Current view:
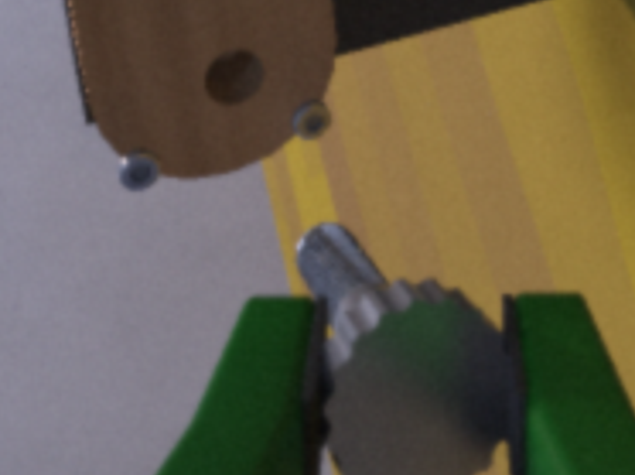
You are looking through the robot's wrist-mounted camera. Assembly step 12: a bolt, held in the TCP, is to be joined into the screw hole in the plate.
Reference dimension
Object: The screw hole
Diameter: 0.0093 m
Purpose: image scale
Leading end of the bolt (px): (325, 252)
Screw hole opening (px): (234, 77)
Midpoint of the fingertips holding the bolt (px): (415, 350)
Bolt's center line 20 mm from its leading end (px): (365, 313)
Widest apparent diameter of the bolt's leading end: 65 px
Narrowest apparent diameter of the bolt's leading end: 56 px
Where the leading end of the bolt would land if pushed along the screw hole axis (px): (255, 99)

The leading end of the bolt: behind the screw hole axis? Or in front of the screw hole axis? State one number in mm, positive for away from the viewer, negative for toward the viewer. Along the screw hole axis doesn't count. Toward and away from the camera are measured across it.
5

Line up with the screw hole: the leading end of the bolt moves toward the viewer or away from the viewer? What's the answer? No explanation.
Toward

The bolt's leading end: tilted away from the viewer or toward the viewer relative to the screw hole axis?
Away

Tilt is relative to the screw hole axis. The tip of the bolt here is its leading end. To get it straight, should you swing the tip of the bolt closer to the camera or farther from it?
closer

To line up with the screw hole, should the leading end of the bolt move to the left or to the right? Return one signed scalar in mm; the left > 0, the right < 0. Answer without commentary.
1

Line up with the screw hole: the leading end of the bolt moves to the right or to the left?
Left
